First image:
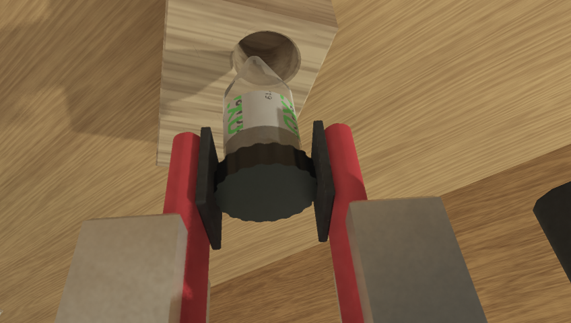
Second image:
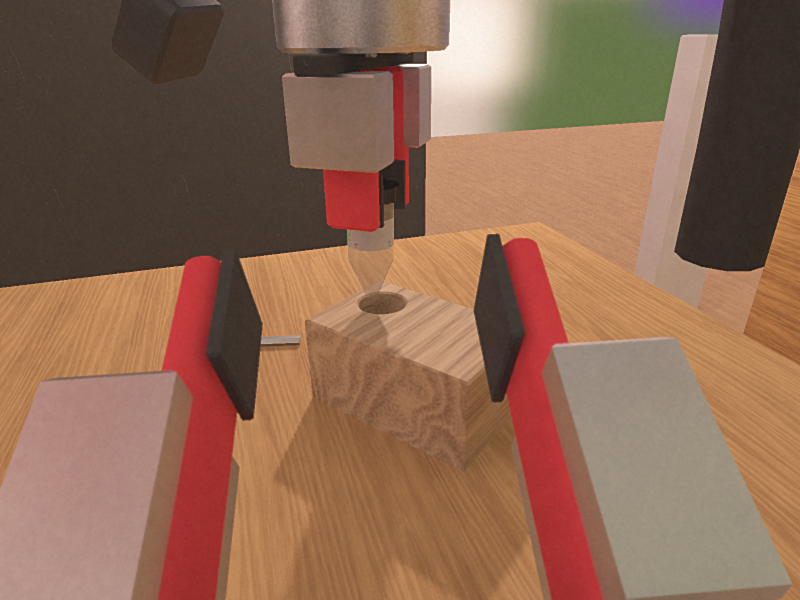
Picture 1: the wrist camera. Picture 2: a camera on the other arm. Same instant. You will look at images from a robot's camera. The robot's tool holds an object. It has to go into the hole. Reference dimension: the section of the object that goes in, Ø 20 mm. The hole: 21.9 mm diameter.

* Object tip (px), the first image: (254, 62)
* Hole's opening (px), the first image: (265, 61)
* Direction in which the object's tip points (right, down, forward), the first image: [-0.11, -0.79, 0.60]
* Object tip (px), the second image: (371, 295)
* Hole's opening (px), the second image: (382, 302)
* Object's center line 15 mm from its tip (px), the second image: (371, 264)
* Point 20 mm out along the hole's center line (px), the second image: (380, 262)
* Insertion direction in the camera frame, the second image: [0.01, 0.90, 0.44]
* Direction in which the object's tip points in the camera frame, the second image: [0.00, 0.91, 0.41]
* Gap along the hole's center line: 4.5 mm
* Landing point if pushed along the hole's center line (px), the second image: (372, 304)
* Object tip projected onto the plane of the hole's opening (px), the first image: (253, 53)
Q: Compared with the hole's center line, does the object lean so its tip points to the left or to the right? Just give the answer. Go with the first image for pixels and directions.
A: Left
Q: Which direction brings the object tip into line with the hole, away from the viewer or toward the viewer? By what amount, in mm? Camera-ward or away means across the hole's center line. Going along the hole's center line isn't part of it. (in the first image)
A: 3.4 mm away
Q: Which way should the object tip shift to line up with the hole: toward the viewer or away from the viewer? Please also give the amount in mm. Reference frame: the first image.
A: 3.4 mm away
